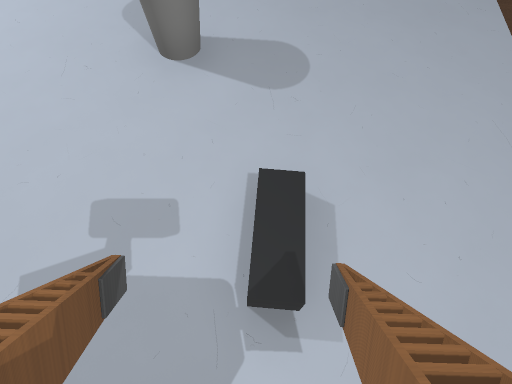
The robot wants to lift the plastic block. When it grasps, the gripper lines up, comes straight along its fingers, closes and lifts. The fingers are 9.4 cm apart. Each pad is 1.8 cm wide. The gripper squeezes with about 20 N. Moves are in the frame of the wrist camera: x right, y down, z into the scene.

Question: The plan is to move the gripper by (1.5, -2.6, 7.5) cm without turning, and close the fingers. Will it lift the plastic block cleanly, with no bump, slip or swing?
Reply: Yes.
